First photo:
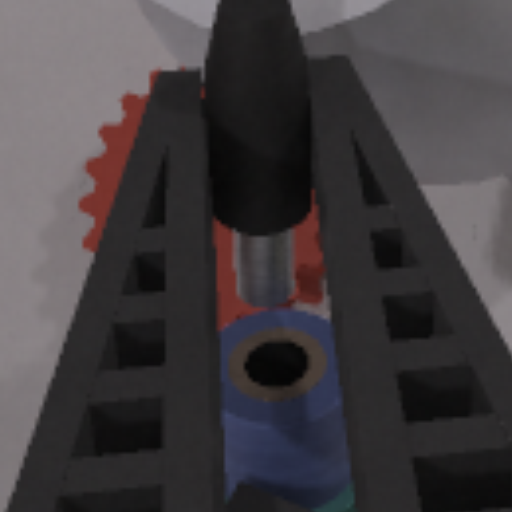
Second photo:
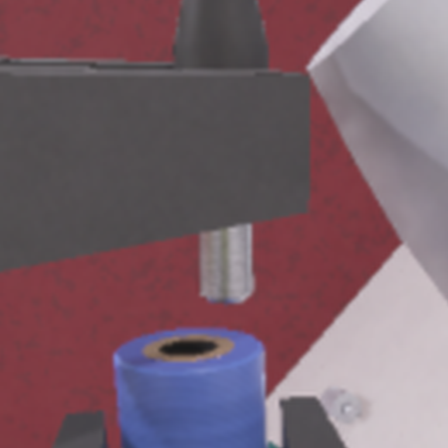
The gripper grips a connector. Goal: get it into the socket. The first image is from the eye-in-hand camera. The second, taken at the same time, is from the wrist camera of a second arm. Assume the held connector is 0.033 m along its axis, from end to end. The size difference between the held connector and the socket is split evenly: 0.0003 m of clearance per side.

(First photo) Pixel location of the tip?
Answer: (265, 294)
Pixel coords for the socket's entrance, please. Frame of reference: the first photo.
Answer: (277, 363)
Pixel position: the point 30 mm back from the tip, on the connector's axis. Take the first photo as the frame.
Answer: (254, 27)
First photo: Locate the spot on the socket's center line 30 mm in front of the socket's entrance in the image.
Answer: (254, 106)
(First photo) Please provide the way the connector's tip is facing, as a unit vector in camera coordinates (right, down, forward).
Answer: [0.00, 0.86, 0.51]
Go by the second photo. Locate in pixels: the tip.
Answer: (226, 298)
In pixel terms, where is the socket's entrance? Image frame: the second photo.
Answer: (188, 348)
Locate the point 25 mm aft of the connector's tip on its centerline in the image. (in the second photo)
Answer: (220, 51)
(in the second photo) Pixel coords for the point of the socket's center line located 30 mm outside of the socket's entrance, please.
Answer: (167, 46)
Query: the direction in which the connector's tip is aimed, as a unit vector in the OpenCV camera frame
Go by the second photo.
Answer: [0.00, 0.95, 0.31]
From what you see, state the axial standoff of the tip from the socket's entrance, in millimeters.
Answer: 4.2 mm
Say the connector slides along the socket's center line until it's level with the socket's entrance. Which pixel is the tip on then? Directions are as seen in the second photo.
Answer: (228, 337)
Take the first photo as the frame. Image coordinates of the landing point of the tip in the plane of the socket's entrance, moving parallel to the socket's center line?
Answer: (268, 326)
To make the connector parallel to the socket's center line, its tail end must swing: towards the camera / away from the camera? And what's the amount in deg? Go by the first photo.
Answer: Towards, 1°
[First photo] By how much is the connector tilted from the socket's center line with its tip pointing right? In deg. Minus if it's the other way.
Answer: -2
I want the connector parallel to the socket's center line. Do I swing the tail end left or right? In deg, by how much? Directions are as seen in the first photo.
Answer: Left, 2°
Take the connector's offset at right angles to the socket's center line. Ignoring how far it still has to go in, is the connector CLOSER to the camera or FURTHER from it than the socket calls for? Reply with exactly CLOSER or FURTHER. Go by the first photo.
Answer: FURTHER
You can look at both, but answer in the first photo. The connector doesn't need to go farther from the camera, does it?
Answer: No, it doesn't.
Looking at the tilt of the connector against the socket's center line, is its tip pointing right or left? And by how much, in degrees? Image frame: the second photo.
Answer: Left, 2°
